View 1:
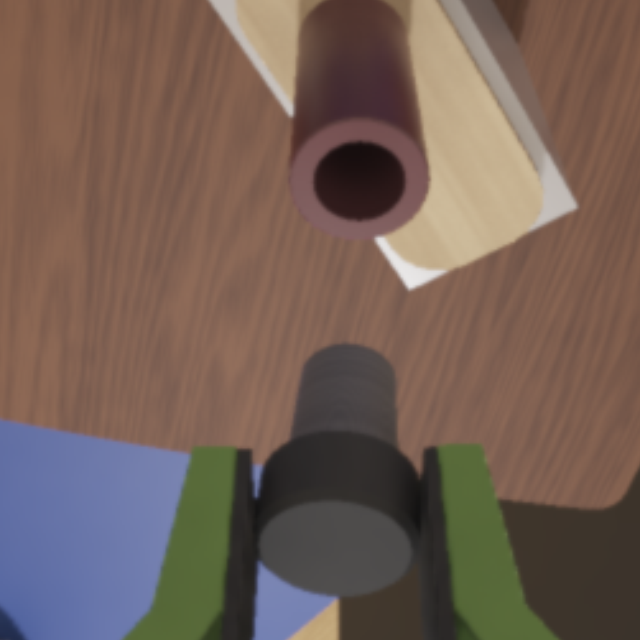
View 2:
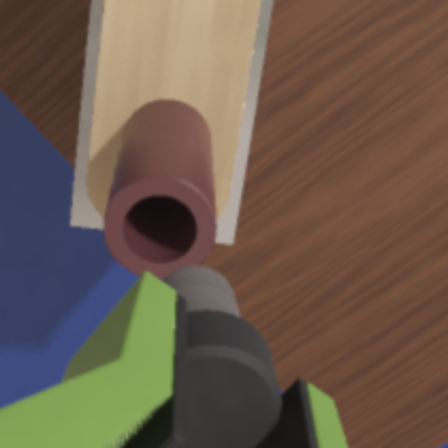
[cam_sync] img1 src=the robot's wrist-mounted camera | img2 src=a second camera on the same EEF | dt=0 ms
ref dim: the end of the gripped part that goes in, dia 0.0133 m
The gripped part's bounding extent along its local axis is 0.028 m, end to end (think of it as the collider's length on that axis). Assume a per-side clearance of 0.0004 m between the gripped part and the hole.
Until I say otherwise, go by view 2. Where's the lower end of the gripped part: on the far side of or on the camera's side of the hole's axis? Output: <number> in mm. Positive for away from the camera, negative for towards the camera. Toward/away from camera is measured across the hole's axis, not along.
-5

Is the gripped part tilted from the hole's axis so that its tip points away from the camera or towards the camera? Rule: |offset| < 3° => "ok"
ok

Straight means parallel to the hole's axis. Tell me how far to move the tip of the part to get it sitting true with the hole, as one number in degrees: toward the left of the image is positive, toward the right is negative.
-4°

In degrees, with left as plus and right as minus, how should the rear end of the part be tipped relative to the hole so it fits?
+4°
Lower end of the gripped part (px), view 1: (348,379)
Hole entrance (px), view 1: (359,181)
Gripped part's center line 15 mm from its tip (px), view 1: (342,464)
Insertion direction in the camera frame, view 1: [0.01, -0.52, 0.86]
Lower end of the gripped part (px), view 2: (193,301)
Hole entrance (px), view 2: (159,229)
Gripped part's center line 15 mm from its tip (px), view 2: (200,355)
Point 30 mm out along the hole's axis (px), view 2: (154,305)
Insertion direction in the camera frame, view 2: [0.00, -0.51, 0.86]
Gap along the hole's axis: 37 mm
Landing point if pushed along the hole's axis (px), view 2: (193,207)
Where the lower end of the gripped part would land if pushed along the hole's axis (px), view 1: (345,223)
